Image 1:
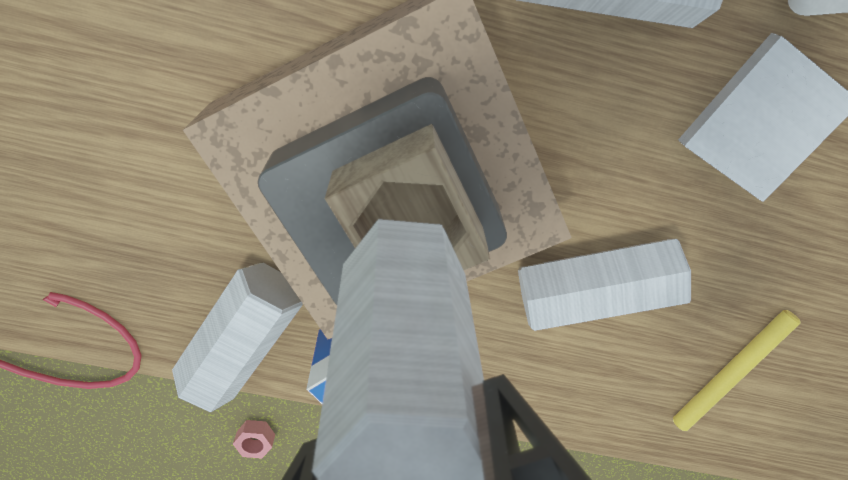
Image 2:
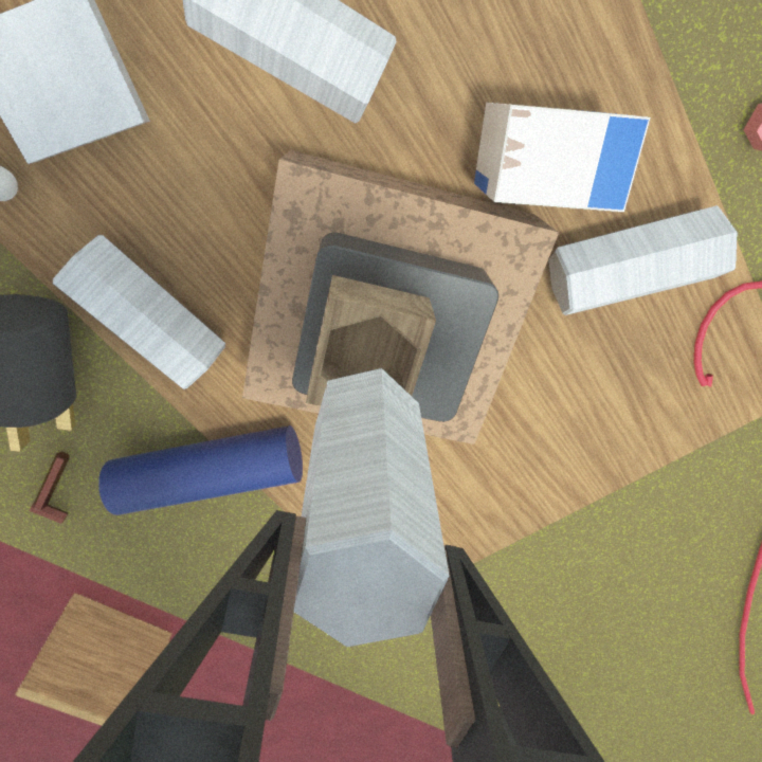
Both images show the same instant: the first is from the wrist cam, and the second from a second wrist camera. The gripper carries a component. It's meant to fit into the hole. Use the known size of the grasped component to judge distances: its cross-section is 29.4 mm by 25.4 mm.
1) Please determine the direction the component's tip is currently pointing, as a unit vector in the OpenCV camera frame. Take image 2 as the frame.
[-0.03, -0.45, 0.89]

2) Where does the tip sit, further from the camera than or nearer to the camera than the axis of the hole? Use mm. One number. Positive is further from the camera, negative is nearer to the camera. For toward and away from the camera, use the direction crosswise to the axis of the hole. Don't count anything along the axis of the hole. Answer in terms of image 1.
-2.7

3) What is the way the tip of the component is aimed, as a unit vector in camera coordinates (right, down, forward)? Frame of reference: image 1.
[-0.04, -0.48, 0.87]

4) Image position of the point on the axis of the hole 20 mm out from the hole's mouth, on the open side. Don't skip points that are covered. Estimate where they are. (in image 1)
(410, 267)

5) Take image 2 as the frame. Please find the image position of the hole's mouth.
(368, 363)

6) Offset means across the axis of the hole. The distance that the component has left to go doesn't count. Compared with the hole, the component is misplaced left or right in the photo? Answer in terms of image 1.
Left

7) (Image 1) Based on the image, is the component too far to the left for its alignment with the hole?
Yes

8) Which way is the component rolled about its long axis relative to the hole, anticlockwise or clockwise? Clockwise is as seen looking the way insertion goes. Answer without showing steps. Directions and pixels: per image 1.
Clockwise

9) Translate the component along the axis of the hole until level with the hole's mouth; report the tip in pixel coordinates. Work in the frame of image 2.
(366, 372)

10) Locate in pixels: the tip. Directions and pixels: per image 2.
(366, 412)

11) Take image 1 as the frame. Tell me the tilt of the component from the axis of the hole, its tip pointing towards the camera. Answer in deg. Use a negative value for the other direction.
+1

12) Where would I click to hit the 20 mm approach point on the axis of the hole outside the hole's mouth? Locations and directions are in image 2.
(368, 395)

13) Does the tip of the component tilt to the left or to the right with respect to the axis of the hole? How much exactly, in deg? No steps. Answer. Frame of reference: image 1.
Left, 1°

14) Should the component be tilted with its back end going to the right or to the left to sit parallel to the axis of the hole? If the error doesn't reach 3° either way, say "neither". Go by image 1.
neither

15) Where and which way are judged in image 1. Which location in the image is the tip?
(404, 266)

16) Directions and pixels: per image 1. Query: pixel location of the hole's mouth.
(410, 230)

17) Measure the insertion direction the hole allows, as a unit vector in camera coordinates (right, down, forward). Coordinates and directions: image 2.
[-0.02, -0.47, 0.88]

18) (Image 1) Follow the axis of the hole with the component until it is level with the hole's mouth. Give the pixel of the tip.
(404, 221)
